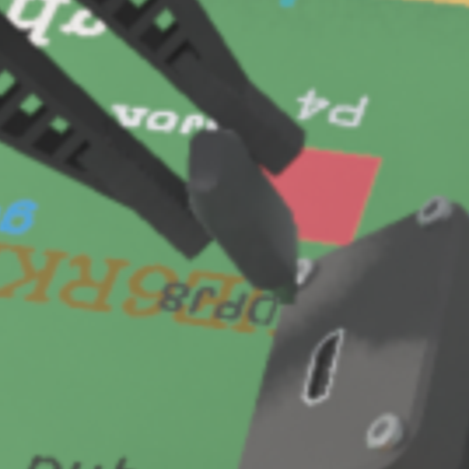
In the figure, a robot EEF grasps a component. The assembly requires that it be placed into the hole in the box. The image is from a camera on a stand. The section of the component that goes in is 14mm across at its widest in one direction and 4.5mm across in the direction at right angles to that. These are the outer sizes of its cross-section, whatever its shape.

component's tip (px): (286, 267)
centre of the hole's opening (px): (322, 368)
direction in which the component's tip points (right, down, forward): [0.29, 0.53, 0.79]
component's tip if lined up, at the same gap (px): (275, 323)
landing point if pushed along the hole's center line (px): (332, 312)
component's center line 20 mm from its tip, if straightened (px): (211, 195)

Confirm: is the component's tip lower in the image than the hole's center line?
no

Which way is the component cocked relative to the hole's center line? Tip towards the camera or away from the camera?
away

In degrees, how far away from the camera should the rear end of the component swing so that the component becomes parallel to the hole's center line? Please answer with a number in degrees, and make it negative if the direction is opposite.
34.0

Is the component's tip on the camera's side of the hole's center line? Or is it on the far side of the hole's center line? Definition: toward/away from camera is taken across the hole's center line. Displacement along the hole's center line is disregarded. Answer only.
far side

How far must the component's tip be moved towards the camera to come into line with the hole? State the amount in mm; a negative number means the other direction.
10.9
